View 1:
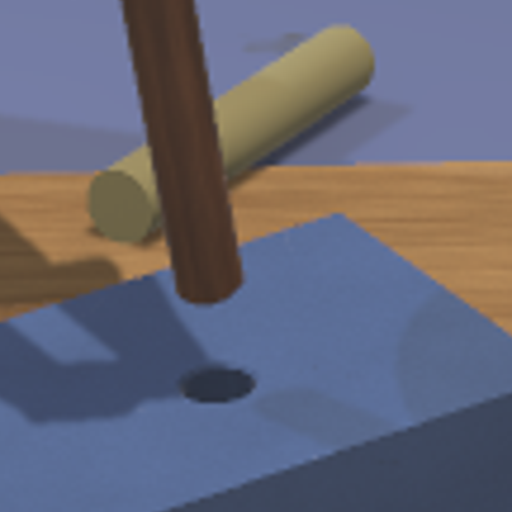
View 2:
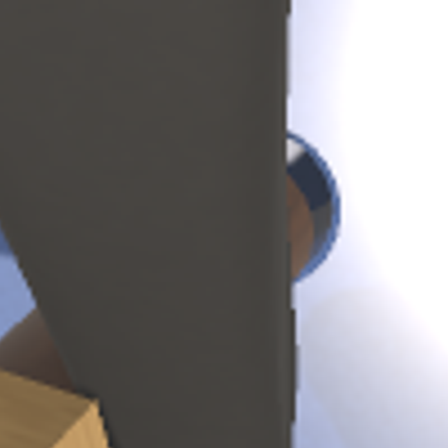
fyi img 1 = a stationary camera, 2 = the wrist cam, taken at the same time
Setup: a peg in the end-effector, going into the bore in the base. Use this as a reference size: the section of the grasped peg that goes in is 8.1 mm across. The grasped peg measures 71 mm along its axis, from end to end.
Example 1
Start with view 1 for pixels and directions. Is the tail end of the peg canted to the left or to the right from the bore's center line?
Left
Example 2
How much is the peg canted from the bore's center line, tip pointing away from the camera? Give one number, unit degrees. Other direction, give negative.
5
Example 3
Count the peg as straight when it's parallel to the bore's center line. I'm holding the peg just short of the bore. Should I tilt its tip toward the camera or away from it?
Toward the camera.
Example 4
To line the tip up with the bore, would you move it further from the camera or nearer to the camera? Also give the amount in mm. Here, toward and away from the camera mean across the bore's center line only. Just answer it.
Nearer, 0.7 mm
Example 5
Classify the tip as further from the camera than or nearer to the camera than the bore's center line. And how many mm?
Further, 0.7 mm
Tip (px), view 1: (211, 290)
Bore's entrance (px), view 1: (218, 383)
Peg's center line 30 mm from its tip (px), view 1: (169, 62)
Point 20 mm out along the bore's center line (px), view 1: (207, 230)
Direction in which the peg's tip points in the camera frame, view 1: [0.23, 0.72, 0.66]
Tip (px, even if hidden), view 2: (241, 224)
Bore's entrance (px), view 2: (255, 207)
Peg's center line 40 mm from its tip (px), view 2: (72, 404)
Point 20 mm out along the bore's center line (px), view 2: (229, 259)
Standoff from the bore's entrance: 12.0 mm
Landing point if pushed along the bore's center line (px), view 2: (256, 196)
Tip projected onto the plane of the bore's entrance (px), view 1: (217, 380)
